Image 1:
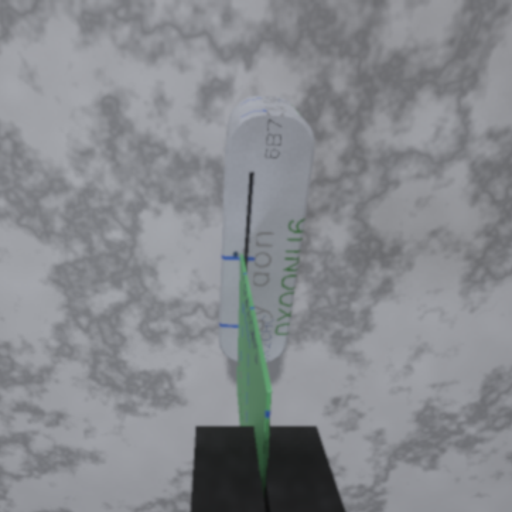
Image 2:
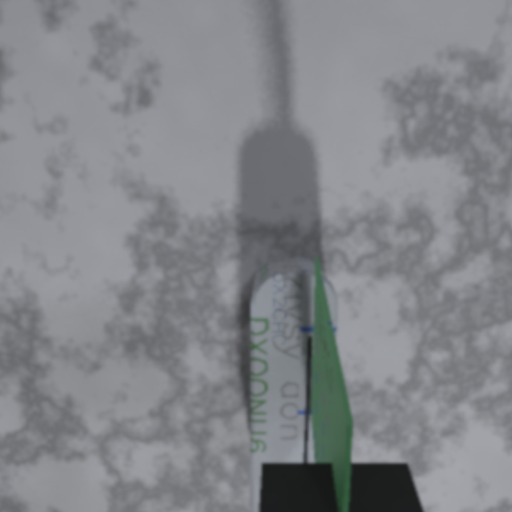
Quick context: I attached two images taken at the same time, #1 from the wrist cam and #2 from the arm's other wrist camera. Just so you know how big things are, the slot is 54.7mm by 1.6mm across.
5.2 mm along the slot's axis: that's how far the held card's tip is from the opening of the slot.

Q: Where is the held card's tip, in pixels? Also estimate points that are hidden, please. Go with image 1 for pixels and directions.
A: [239, 326]
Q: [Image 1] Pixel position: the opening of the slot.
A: [246, 254]
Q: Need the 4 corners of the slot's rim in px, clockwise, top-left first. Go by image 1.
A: [249, 174], [254, 174], [243, 320], [239, 319]
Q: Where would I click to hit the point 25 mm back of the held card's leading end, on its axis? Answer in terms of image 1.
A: [243, 359]
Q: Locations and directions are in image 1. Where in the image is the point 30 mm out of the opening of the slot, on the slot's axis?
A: [248, 297]
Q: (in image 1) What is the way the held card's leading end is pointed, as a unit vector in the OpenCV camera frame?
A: [0.00, -0.43, 0.90]
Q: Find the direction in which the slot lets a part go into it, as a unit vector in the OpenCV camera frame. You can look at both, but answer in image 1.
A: [0.04, -0.57, 0.82]
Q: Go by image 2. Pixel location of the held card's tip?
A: [314, 344]
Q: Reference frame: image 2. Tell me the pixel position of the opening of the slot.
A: [307, 416]
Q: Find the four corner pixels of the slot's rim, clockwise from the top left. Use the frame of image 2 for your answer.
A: [307, 338], [312, 338], [306, 488], [301, 488]
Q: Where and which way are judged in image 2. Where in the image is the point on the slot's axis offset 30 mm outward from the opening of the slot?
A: [315, 460]
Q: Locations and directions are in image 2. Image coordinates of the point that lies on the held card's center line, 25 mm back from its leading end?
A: [319, 383]
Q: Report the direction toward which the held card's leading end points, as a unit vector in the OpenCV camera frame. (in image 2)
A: [0.00, -0.43, 0.90]
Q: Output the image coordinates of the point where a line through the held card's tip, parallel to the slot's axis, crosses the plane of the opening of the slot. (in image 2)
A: [313, 339]
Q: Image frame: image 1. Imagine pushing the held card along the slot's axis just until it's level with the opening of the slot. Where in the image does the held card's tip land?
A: [239, 318]
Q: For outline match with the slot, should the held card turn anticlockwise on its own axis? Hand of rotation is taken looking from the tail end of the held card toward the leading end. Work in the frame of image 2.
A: no
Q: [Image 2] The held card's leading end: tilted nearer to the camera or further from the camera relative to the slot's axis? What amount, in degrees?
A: 8° nearer
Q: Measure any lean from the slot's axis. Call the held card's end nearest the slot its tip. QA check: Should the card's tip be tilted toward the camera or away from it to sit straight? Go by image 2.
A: The tip should be tilted 8° away from the camera.
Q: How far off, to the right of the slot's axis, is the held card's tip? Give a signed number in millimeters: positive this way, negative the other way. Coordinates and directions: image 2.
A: 7.7
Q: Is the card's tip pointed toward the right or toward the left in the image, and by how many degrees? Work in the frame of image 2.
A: Toward the right, 4°
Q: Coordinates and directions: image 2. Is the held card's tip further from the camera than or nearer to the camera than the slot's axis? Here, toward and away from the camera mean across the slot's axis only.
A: nearer
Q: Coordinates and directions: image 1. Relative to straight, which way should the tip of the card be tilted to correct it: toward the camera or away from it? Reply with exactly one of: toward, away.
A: toward
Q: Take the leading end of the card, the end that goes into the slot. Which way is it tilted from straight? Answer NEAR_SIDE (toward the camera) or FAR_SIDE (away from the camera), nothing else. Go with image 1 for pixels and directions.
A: FAR_SIDE
